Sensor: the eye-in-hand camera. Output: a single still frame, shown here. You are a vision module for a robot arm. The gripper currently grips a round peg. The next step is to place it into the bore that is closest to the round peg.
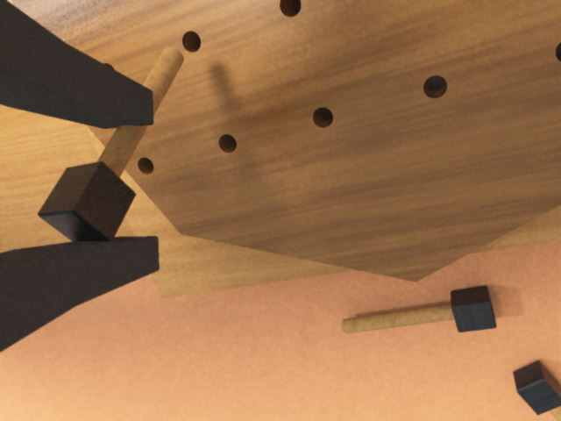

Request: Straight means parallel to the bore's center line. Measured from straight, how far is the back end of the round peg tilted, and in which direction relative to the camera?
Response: 7°, away from the camera

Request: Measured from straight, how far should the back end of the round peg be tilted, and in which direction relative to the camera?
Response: 7°, toward the camera

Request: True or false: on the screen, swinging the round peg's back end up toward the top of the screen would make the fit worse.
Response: False

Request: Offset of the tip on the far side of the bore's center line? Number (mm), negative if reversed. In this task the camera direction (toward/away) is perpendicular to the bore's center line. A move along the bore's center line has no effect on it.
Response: -1.9

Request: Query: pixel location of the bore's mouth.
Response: [191, 41]

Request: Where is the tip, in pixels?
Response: [174, 54]

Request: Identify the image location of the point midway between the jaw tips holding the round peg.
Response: [129, 181]

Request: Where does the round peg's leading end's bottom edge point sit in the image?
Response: [178, 60]

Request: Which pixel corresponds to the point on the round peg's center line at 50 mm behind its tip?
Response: [89, 202]

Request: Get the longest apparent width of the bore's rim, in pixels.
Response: 22 px

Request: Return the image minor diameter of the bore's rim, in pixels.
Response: 18 px

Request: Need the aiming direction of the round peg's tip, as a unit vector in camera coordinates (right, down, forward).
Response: [0.24, -0.81, 0.54]

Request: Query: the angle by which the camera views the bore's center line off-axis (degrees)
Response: 26°

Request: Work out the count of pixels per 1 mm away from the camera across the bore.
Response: 3.0

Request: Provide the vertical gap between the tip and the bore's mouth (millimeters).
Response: 15.6 mm

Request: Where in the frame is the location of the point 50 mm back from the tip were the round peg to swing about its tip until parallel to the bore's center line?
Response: [42, 81]

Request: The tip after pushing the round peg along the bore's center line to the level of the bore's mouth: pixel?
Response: [199, 49]
